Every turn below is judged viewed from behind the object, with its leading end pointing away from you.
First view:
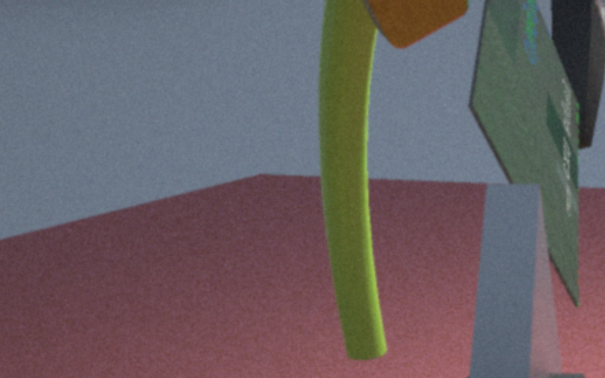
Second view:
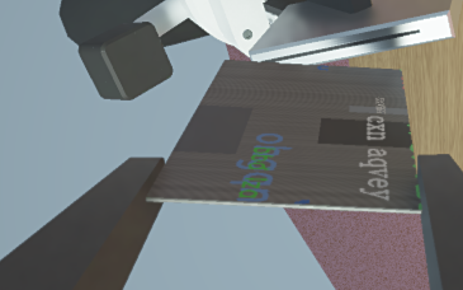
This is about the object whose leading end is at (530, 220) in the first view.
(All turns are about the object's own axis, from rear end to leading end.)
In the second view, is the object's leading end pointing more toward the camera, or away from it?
Away
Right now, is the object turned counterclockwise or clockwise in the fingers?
Clockwise
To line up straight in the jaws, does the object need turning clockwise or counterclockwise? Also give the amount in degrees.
Counterclockwise, 4°
